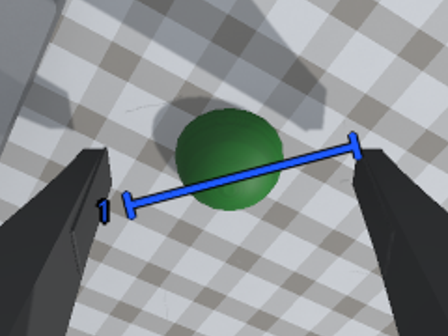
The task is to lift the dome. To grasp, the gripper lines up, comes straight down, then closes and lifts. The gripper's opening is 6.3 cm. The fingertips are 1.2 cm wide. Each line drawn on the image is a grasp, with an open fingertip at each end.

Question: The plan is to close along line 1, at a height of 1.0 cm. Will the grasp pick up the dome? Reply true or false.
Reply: false
